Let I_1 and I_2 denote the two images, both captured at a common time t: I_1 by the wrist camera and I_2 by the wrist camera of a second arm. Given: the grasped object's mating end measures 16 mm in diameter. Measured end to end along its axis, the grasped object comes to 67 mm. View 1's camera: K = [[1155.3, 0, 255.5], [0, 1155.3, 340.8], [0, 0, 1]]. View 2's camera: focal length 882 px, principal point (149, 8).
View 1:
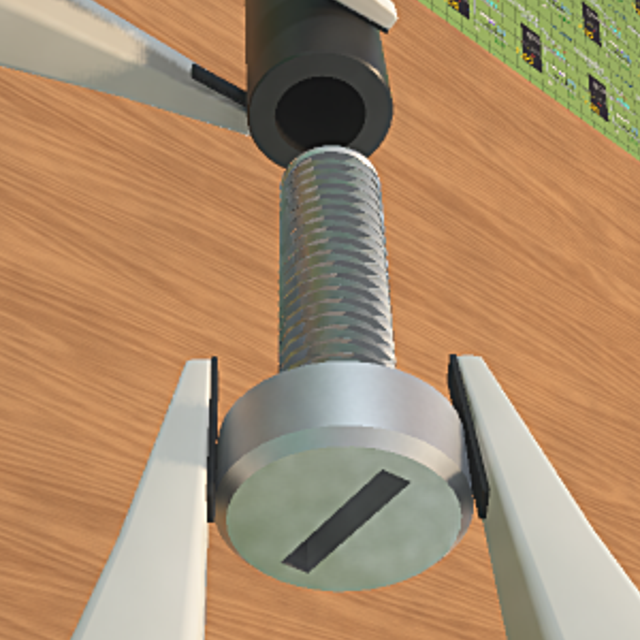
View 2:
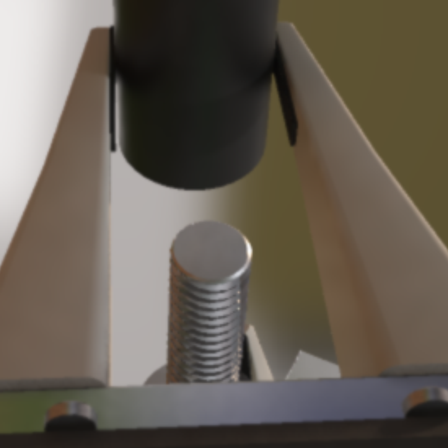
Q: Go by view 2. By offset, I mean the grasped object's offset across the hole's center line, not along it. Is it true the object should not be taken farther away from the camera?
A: No
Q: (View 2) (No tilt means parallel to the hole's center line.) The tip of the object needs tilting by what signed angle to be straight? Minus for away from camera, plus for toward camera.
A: +2°
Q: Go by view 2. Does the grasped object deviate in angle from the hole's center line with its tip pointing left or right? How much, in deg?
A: Right, 1°
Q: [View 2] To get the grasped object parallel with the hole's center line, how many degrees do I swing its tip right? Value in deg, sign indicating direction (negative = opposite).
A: -1
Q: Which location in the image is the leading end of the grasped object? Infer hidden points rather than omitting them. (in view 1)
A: (330, 185)
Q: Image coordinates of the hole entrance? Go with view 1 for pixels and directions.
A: (320, 116)
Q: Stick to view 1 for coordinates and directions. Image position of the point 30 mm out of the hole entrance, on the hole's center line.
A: (330, 220)
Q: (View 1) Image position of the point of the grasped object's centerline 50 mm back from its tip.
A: (339, 418)
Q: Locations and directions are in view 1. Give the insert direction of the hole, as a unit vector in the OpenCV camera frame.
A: [-0.02, -0.69, 0.72]
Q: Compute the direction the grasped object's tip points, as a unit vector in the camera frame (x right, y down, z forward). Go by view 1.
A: [0.02, -0.69, 0.73]
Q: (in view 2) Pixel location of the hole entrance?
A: (191, 137)
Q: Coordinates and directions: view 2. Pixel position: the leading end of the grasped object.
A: (210, 249)
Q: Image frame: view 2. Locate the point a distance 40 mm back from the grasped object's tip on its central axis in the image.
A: (202, 375)
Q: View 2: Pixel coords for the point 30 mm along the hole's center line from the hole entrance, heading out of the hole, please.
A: (189, 248)
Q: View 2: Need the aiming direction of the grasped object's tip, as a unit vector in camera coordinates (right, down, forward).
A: [0.01, -0.83, -0.55]
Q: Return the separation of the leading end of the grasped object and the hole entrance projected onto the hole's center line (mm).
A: 27.2 mm
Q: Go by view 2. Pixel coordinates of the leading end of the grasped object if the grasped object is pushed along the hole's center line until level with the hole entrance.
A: (215, 147)
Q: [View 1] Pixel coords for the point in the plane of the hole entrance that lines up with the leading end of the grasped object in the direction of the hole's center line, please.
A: (320, 93)
